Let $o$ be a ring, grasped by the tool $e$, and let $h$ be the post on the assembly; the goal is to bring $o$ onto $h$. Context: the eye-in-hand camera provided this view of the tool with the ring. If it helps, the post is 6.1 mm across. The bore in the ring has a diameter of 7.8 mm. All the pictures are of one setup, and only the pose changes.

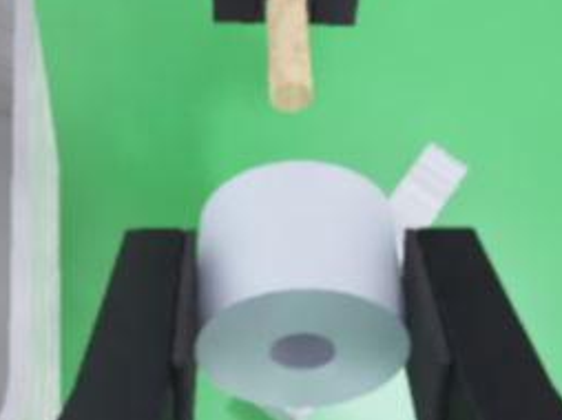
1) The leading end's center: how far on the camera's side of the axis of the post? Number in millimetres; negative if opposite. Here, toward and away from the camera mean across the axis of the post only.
0.0
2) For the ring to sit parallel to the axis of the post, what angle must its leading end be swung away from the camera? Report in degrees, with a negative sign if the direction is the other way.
0.0
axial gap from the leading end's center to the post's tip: 23.4 mm

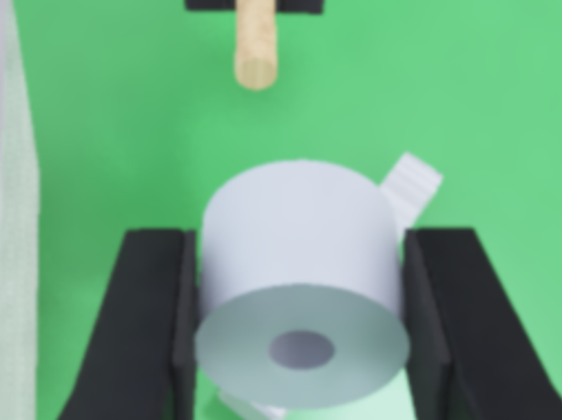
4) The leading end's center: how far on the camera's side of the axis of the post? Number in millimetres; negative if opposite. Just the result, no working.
-2.2
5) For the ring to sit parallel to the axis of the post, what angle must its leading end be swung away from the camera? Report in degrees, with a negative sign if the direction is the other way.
1.7
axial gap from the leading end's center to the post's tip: 28.5 mm

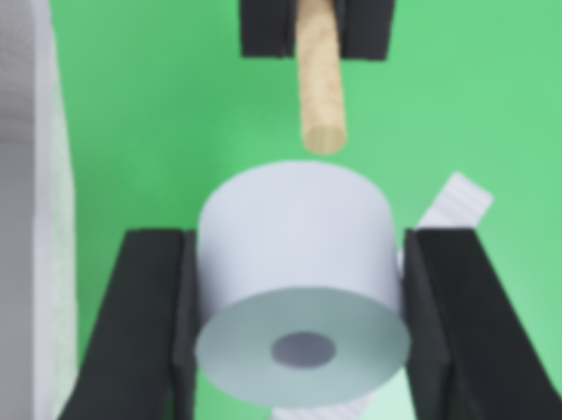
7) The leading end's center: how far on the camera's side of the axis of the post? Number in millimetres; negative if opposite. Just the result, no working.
0.6
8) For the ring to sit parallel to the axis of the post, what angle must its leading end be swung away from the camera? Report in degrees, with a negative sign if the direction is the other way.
-0.9
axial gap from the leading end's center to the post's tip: 15.3 mm

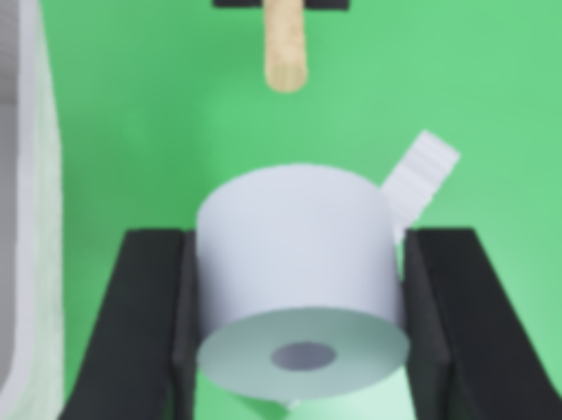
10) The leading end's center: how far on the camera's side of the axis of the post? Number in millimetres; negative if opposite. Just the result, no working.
3.0
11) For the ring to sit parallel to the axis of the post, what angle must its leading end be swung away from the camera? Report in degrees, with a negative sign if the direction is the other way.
7.3
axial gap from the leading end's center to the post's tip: 29.6 mm

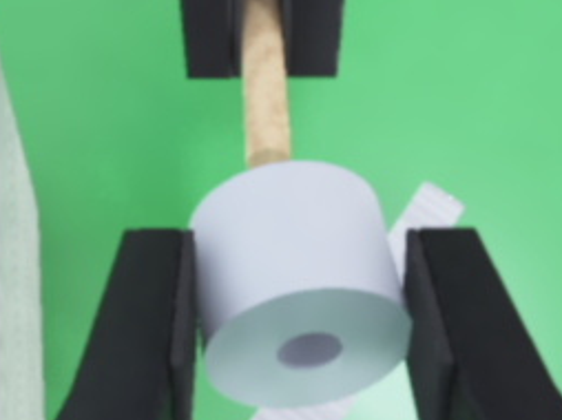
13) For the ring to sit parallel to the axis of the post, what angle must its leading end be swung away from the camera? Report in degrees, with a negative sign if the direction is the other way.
0.6
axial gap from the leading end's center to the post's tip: 10.6 mm

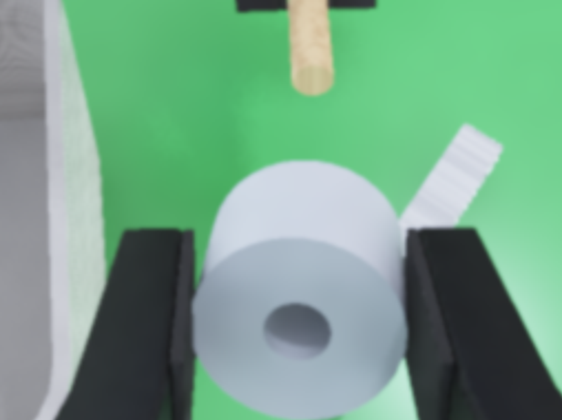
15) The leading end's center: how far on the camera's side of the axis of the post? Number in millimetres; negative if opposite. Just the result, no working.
-2.9
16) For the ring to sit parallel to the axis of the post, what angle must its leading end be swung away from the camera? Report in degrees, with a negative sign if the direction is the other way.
-20.9
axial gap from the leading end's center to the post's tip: 27.8 mm

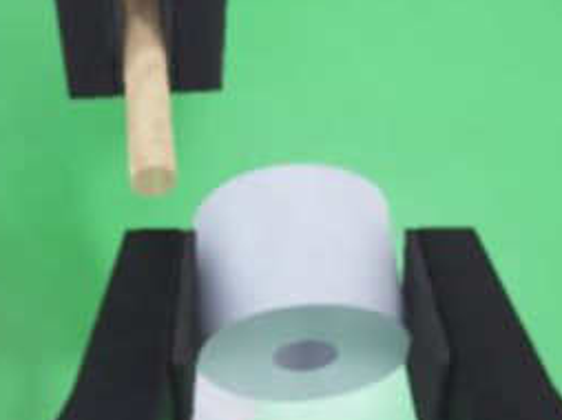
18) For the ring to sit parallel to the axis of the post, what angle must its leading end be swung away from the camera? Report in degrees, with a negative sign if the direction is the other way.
6.6
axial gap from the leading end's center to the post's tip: 9.1 mm

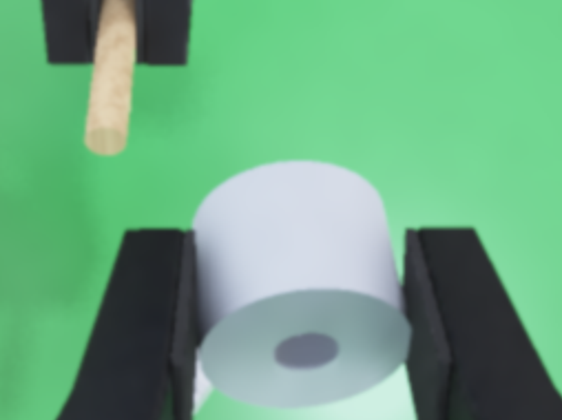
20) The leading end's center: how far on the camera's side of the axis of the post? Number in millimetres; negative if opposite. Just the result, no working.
8.8
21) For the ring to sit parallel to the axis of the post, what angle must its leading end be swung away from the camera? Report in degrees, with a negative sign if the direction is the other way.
-0.1
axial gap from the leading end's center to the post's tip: 22.2 mm
